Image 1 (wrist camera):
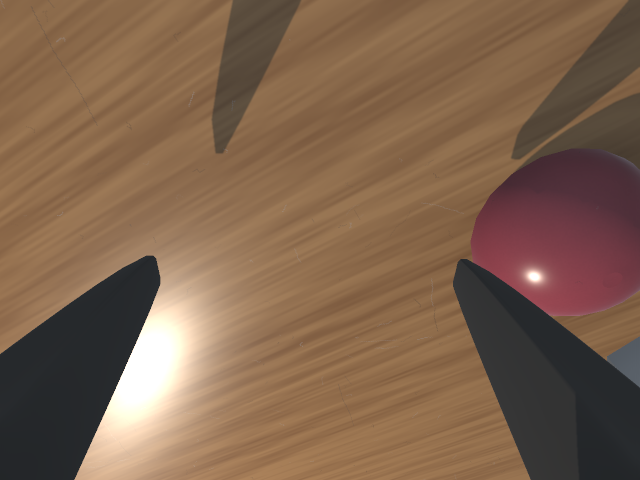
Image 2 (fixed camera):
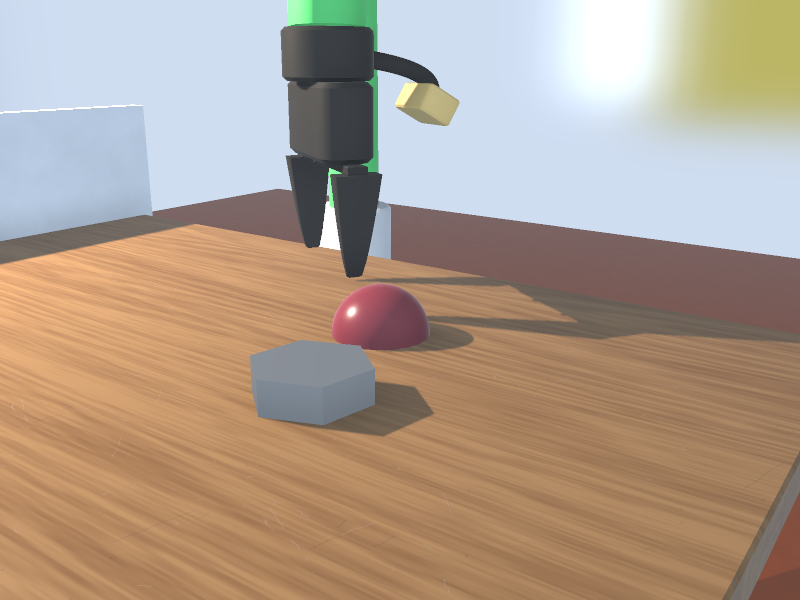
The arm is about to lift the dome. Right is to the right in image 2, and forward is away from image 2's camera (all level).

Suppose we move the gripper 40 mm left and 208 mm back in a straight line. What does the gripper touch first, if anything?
Nothing
